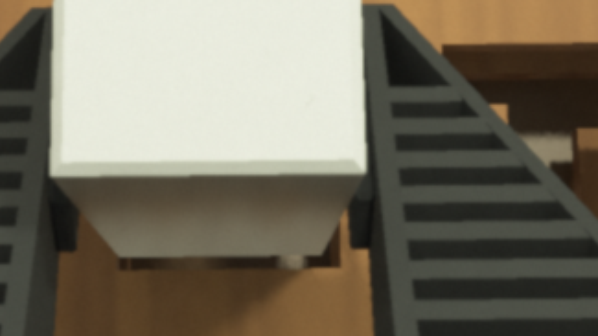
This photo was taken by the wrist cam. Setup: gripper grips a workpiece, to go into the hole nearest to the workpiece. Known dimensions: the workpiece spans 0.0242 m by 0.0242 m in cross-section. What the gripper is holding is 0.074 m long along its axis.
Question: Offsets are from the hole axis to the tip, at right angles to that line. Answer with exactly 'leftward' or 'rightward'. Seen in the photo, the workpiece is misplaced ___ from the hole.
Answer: leftward

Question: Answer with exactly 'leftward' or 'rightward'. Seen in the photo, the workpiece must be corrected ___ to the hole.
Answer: rightward

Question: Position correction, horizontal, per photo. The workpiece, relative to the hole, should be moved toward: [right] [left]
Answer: Right
